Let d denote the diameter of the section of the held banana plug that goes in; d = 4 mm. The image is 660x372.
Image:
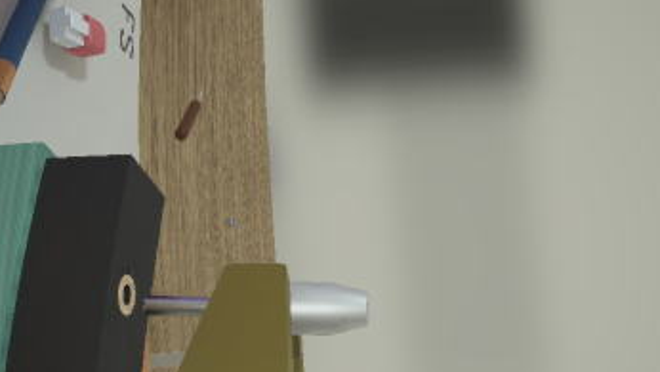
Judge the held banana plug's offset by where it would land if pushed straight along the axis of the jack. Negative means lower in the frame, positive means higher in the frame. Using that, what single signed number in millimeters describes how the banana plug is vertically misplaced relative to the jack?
-1.9 mm
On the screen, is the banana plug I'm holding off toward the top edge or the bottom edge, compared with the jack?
bottom
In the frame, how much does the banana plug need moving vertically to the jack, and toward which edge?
1.9 mm, toward the top edge
